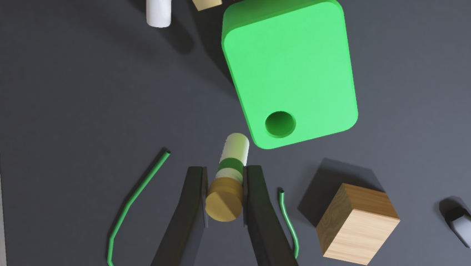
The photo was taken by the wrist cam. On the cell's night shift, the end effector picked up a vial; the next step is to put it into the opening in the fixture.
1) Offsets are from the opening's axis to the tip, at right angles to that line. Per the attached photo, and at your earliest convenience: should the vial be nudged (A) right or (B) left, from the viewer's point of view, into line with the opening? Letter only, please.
A

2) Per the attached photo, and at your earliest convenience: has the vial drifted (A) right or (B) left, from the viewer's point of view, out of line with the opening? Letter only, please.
B

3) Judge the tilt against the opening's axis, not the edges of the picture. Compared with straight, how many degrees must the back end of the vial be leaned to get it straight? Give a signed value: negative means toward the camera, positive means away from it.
+7°

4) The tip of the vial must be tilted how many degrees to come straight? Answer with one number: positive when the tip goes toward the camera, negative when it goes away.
+7°

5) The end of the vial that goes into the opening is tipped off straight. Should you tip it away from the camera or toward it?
toward

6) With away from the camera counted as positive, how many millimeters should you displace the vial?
-7.1 mm

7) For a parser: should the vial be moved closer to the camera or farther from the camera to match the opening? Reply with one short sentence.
It should be moved closer to the camera.

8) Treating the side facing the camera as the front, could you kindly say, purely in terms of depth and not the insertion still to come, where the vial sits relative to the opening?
Behind it

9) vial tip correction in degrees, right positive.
-6

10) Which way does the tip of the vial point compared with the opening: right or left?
Right

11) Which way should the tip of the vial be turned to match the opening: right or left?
Left
